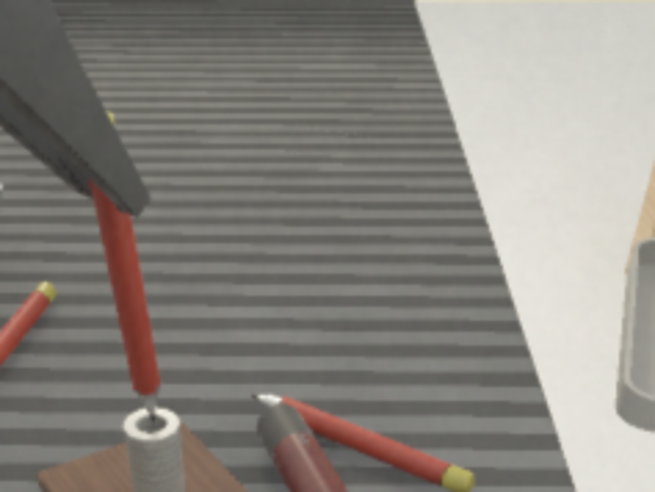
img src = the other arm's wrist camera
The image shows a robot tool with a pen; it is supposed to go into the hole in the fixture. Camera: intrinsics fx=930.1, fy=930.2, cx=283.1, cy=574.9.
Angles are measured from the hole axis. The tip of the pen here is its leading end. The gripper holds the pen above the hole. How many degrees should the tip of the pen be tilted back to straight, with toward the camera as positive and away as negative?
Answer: +7°

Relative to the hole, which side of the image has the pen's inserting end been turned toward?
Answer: Right

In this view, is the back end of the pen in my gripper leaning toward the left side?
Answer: Yes
